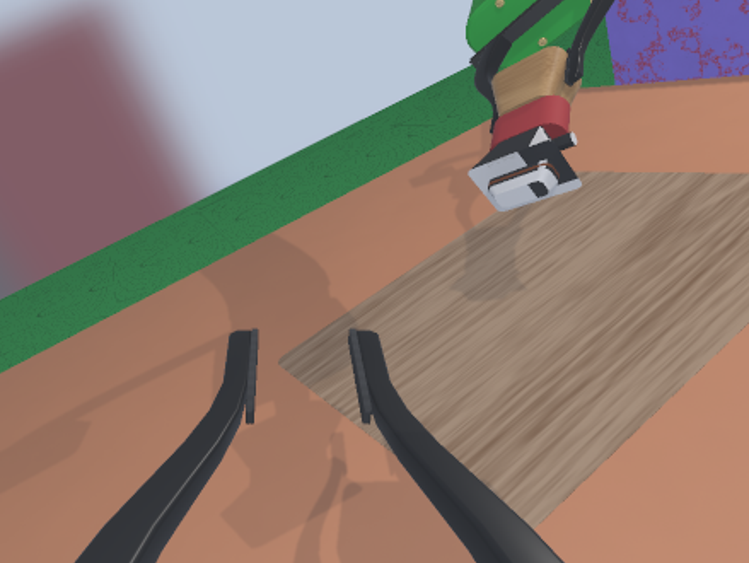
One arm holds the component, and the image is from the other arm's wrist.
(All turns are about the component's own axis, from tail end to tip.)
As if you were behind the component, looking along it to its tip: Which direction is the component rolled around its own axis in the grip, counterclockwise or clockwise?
Counterclockwise

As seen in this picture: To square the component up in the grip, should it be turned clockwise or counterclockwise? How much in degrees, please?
Counterclockwise, 13°

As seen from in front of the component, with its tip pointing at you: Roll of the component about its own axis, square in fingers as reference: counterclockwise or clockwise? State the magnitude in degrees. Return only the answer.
Clockwise, 13°
